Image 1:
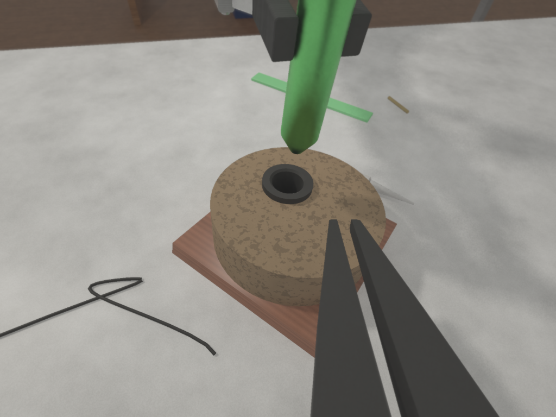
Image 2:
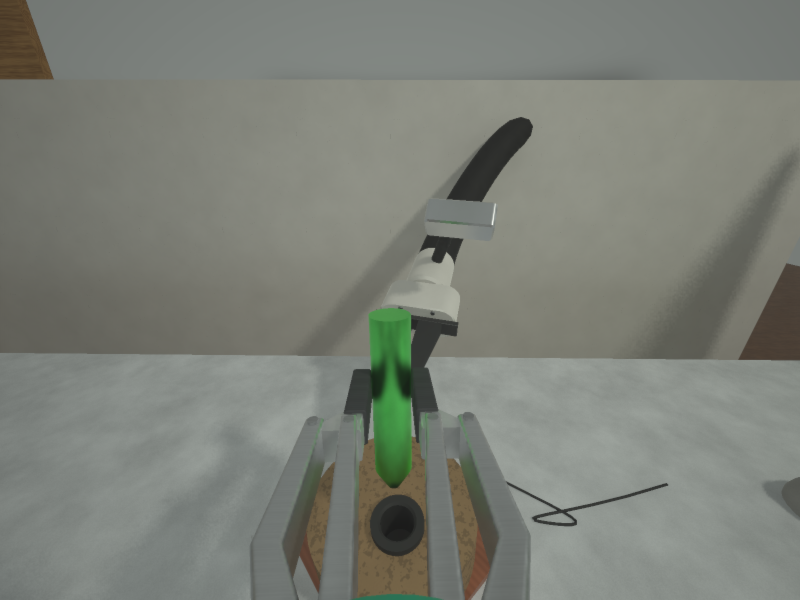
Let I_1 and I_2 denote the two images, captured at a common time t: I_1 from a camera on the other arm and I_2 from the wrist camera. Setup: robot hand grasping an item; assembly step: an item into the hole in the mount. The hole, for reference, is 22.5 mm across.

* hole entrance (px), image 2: (397, 520)
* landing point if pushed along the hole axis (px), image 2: (396, 512)
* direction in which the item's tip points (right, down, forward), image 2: [0.02, 0.96, 0.29]

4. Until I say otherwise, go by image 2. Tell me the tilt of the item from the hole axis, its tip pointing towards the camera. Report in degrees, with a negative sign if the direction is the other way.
9

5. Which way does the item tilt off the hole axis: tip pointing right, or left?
left
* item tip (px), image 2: (393, 483)
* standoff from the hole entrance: 31 mm
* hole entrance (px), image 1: (288, 180)
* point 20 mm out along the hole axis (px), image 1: (291, 157)
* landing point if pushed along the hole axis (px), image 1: (290, 185)
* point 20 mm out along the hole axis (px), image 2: (395, 501)
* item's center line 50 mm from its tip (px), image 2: (392, 414)
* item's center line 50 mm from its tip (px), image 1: (311, 77)

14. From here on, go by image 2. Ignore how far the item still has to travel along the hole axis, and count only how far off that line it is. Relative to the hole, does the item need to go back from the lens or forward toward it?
Forward toward the lens, 5 mm.

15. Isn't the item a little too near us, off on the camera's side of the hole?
No
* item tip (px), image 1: (296, 149)
